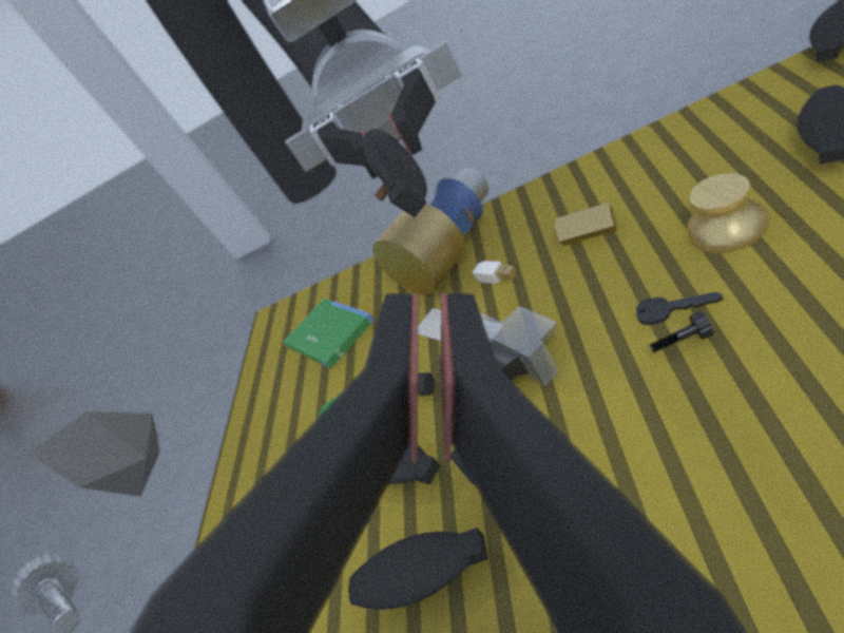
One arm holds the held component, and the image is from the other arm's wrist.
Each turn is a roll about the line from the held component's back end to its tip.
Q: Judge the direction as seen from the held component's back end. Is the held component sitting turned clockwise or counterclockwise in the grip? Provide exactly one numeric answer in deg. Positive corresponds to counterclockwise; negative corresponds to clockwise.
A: -24

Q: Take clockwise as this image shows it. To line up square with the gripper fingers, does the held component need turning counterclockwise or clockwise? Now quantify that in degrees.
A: clockwise, 24°
